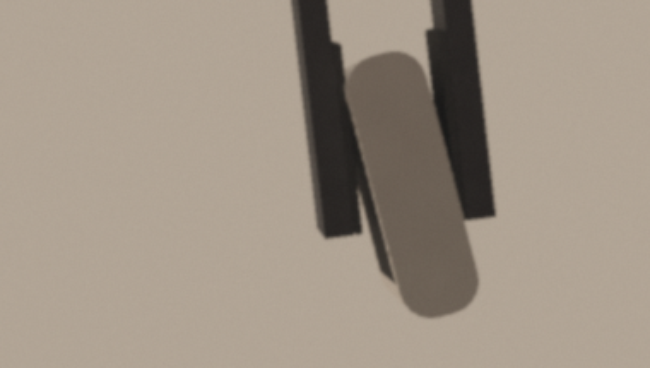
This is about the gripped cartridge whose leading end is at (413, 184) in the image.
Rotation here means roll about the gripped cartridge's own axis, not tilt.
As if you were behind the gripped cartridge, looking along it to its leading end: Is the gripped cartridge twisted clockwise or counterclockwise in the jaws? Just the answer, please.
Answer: clockwise
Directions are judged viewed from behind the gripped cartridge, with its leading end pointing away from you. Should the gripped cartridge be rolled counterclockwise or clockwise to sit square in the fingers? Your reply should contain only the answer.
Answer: counterclockwise
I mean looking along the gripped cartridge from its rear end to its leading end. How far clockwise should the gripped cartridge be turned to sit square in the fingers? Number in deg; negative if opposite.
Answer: -8
